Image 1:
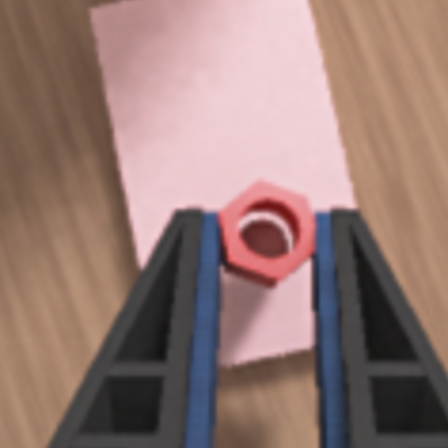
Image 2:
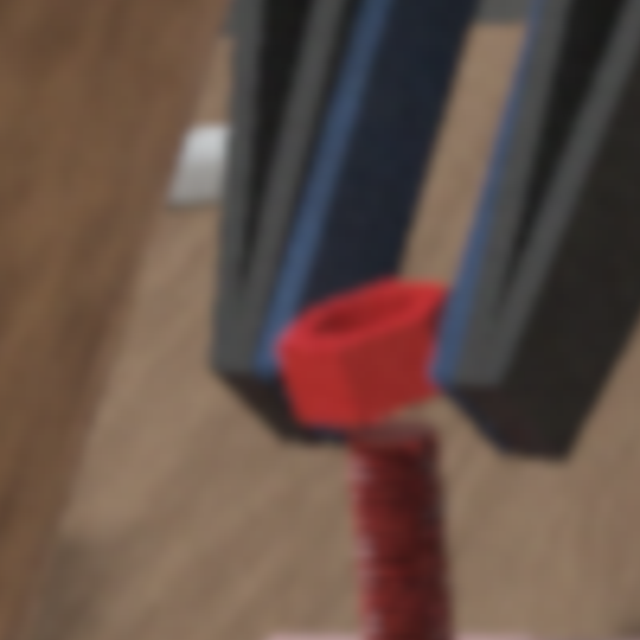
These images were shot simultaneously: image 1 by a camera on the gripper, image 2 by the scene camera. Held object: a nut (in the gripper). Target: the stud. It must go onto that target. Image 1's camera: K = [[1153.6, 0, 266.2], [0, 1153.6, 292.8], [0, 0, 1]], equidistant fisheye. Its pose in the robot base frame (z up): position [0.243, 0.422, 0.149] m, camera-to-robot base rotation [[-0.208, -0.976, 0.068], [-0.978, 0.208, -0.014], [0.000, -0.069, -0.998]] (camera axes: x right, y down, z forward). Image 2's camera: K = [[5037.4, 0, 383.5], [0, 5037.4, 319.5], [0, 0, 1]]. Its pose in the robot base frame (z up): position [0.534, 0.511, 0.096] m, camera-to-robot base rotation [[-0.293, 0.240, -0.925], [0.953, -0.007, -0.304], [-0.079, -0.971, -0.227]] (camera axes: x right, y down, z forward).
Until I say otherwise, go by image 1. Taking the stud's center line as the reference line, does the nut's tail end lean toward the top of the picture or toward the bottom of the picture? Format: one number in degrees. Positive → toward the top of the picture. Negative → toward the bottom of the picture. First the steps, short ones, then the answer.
Lower end at [261, 241]
10 mm back along its center line: [277, 215]
If it were straight, that would be at [261, 230]
The difference has a component of 15.3 px toward the top of the picture
At about 9.86 px/mm, that's 15.3 / 9.86 = 1.6 mm
Its tail end leans asin(1.6 / 10) = 9° that way, so its lower end points toward the bottom of the picture
Answer: 9

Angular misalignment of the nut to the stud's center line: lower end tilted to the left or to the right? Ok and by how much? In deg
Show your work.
Lower end at [261, 241]
10 mm back along its center line: [277, 215]
If it were straight, that would be at [261, 230]
The difference has a component of 16.2 px to the right
At about 9.95 px/mm, that's 16.2 / 9.95 = 1.6 mm
Its tail end leans asin(1.6 / 10) = 9° that way, so its lower end points to the left
Answer: 9° left
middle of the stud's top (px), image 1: [262, 244]
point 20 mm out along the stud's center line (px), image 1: [261, 220]
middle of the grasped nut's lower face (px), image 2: [388, 393]
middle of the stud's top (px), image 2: [391, 430]
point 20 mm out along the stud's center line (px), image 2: [365, 102]
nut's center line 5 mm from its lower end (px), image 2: [363, 316]
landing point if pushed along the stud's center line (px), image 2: [391, 430]
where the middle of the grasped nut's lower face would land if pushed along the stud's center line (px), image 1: [262, 243]

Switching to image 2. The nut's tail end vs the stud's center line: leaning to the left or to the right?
left

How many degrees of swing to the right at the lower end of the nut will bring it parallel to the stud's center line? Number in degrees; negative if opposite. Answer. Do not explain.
-13
